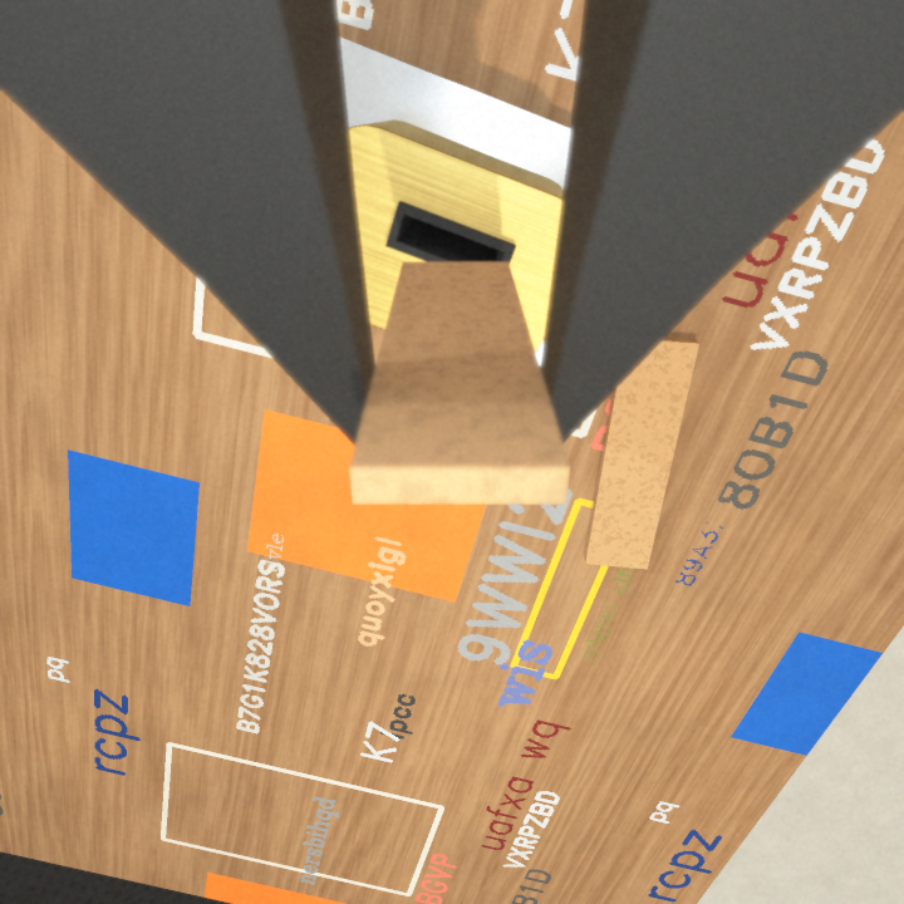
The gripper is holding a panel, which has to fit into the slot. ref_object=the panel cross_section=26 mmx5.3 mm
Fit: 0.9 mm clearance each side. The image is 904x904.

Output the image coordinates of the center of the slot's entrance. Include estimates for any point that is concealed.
[450, 246]
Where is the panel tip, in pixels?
[455, 272]
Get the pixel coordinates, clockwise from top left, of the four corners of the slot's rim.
[404, 214], [504, 252], [494, 277], [396, 240]
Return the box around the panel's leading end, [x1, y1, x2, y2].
[402, 261, 508, 282]
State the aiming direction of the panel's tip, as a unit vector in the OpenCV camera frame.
[0.00, -0.49, 0.87]
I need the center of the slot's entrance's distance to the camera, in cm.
18.6 cm
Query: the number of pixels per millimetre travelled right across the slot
3.8
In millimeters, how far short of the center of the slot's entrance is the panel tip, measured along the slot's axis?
Unclear from nearly end-on: about 7 to 27 mm. A side view would settle it.
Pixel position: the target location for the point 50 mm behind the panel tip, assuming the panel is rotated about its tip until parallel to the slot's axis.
[435, 333]
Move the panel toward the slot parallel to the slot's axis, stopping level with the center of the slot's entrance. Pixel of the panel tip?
[459, 261]
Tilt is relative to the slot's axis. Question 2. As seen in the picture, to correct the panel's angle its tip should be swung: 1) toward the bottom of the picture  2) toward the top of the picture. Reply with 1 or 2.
1
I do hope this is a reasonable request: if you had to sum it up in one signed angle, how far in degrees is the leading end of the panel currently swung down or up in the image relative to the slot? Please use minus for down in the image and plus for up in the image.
+2°
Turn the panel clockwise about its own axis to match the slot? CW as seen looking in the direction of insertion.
Yes
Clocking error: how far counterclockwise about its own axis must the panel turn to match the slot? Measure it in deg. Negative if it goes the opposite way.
-19
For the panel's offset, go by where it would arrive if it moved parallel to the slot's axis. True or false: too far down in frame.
True
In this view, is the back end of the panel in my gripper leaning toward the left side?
No
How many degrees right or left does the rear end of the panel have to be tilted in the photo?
5° left.
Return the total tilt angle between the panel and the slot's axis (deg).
5°
